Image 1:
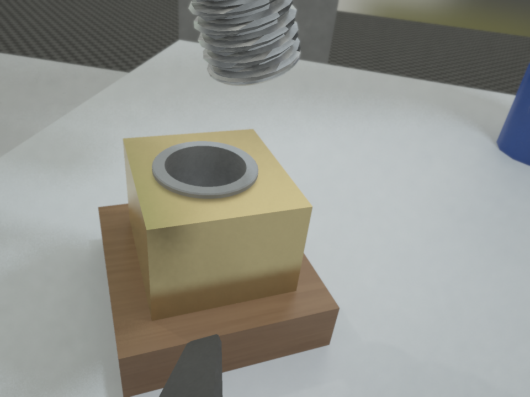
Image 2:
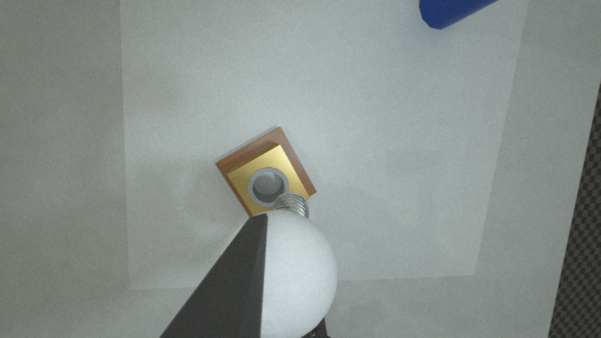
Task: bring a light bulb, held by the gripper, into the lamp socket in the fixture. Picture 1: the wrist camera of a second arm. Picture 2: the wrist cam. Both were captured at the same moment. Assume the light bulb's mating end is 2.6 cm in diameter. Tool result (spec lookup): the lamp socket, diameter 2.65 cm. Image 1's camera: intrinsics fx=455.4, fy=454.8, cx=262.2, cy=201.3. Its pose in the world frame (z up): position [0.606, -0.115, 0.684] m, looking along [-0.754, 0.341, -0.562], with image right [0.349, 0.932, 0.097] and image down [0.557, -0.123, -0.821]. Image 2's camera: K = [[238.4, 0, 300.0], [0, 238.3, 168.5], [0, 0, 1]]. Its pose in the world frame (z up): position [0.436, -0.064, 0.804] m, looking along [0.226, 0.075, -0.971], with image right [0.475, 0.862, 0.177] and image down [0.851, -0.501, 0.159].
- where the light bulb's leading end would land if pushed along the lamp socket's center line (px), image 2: [285, 193]
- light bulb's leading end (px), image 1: [254, 62]
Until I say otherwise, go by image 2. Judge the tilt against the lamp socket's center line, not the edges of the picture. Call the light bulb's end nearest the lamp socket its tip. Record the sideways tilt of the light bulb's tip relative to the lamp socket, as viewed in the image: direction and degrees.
Right, 17°
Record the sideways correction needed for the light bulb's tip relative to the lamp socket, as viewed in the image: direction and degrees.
Left, 17°
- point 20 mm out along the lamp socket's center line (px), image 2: [270, 193]
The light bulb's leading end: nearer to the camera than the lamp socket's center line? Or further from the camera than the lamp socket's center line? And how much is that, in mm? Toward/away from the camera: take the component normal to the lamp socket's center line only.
further, 10 mm
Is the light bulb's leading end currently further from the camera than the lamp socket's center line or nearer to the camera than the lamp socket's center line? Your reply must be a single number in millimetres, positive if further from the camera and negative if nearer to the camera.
10
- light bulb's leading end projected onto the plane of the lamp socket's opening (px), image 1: [244, 180]
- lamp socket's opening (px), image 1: [206, 164]
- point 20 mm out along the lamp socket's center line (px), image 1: [207, 107]
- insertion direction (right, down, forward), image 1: [-0.10, 0.82, 0.56]
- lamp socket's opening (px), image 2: [268, 187]
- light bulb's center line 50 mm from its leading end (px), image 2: [280, 257]
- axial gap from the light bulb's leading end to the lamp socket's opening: 37 mm
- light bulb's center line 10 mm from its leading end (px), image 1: [246, 26]
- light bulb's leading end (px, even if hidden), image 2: [291, 207]
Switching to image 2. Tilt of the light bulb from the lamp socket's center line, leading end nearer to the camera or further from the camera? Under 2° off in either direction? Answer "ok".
nearer
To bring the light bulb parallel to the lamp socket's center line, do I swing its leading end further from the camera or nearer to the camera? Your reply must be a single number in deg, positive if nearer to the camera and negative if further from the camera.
-7
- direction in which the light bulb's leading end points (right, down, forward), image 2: [0.07, -0.35, 0.94]
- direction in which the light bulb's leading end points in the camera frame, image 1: [0.18, 0.72, 0.67]
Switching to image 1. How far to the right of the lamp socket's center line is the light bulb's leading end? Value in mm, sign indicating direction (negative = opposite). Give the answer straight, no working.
12
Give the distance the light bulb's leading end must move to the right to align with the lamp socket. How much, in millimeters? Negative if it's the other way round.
-12
